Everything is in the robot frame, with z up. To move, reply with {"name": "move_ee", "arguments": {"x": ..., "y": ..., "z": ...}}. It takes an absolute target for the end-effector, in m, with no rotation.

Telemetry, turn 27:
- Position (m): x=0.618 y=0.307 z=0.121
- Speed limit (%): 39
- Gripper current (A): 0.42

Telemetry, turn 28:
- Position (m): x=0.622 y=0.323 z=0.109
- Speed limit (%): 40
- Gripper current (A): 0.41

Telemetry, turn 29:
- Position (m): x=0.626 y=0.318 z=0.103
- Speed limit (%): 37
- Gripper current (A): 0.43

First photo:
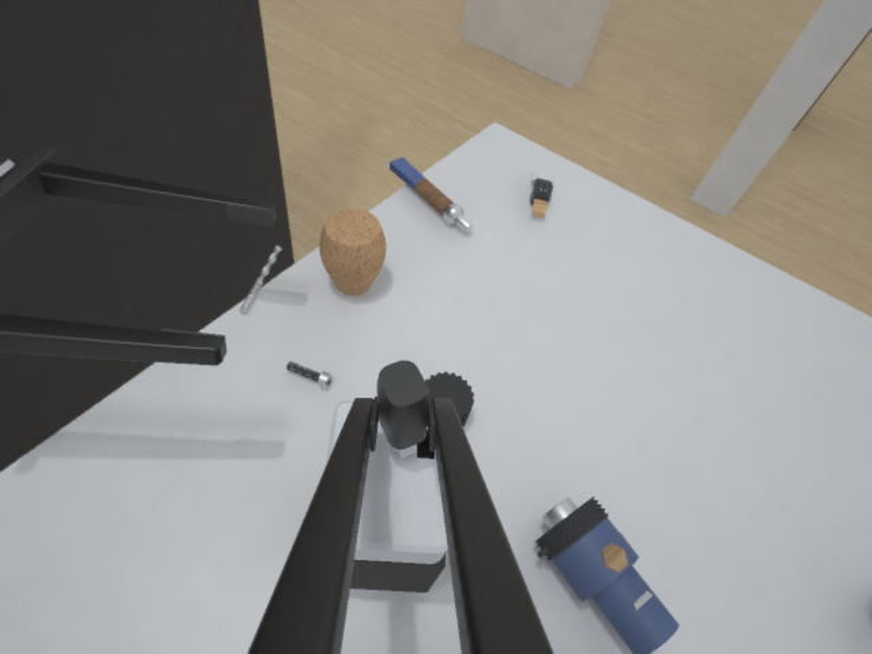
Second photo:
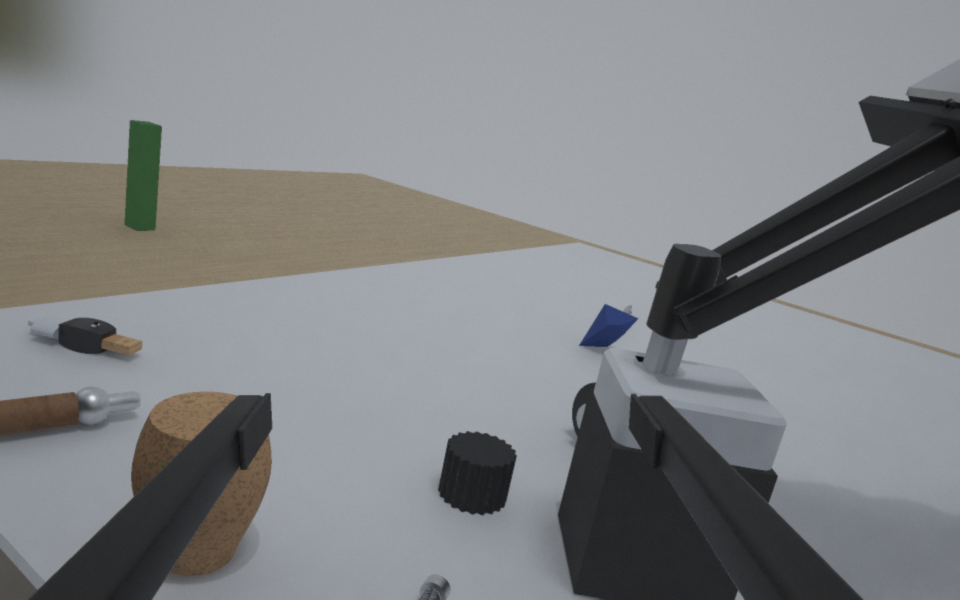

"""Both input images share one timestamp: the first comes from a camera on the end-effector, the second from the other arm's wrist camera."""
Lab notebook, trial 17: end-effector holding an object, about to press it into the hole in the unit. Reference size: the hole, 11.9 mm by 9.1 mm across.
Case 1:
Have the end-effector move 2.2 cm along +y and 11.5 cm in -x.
{"name": "move_ee", "arguments": {"x": 0.511, "y": 0.340, "z": 0.103}}
